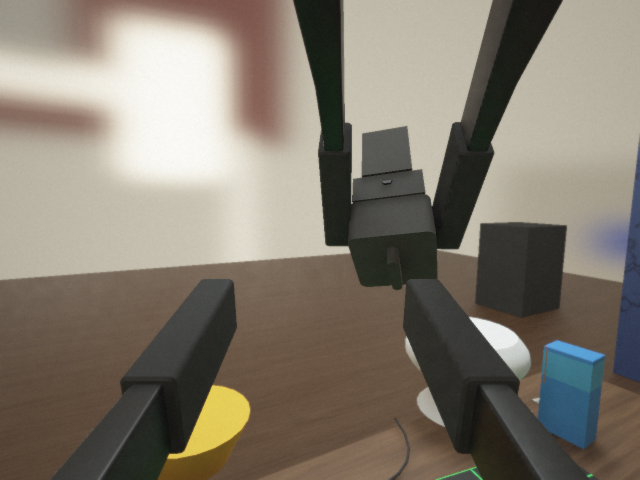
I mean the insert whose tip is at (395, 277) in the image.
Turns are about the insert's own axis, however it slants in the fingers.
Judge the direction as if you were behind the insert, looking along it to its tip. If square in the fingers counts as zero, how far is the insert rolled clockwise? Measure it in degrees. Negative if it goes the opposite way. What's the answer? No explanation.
11
